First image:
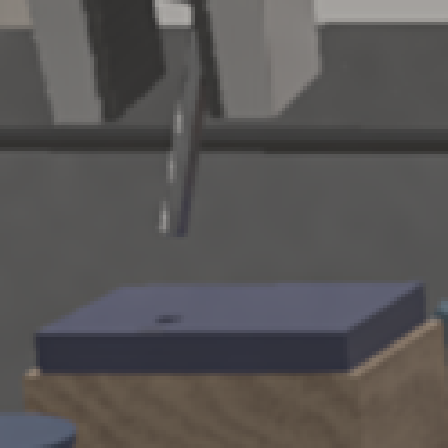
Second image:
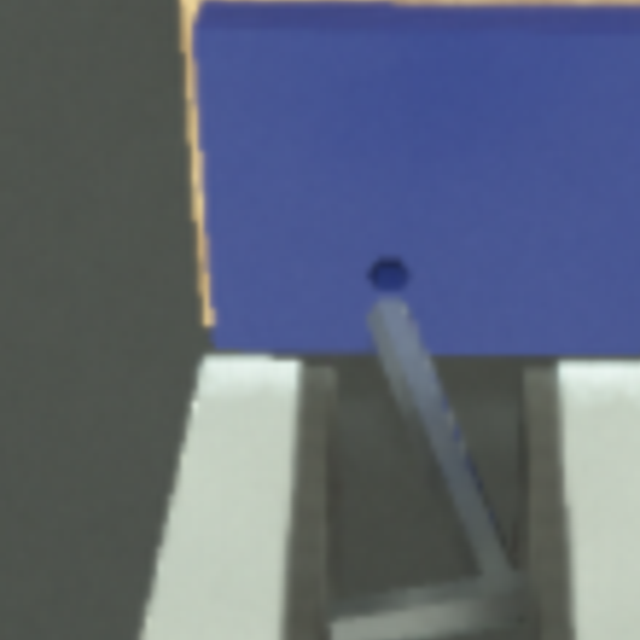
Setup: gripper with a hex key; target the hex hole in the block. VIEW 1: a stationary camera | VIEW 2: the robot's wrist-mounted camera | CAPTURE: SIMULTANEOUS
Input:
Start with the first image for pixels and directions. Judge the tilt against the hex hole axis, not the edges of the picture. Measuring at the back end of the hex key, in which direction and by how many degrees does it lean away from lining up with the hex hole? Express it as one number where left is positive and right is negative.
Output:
-13°

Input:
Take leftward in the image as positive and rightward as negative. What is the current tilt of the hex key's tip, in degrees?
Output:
13°

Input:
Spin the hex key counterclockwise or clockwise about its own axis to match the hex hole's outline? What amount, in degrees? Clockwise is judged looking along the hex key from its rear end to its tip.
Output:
Hard to tell from this view: somewhere between 32° clockwise and 6° counterclockwise. I'd look again from closer, or from another side.

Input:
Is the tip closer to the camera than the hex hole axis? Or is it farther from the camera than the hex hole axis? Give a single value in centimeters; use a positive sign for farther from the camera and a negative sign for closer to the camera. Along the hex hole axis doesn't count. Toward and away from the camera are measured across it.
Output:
0.36

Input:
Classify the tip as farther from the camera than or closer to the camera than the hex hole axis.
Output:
farther

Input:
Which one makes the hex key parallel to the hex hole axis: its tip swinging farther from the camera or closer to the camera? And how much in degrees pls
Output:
closer, 6°

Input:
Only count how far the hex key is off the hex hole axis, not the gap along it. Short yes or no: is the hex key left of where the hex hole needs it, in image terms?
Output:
No

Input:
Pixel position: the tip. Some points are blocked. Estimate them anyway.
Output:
[173, 233]

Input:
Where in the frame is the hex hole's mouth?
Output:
[169, 319]

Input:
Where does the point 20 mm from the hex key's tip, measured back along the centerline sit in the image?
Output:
[195, 89]

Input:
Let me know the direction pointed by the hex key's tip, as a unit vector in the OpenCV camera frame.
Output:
[-0.11, 0.97, 0.23]

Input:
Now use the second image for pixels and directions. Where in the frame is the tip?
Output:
[388, 313]

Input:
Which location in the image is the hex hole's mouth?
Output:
[389, 276]

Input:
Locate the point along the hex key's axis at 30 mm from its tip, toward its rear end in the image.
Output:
[489, 569]

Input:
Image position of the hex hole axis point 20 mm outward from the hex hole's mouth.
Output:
[383, 422]

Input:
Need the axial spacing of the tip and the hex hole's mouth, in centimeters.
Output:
1.10 cm

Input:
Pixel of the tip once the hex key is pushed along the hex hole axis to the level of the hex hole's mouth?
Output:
[391, 238]

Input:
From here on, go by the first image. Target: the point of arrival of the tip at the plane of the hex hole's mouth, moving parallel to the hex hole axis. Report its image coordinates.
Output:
[181, 313]
